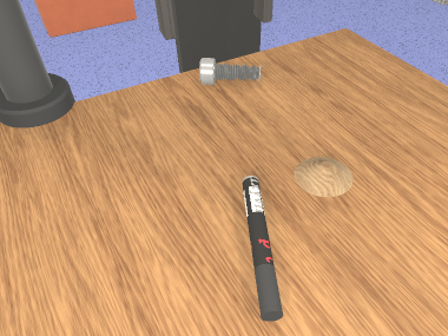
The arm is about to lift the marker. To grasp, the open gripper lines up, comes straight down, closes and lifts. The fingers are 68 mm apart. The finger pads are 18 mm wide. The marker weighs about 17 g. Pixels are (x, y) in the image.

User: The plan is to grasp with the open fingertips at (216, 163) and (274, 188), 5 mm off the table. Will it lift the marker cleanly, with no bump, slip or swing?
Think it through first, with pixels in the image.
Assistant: Way in: clear.
The fingers overlap it by 12 mm from their tips.
They only catch its edge, so the first finger pushes it aside.
Answer: No
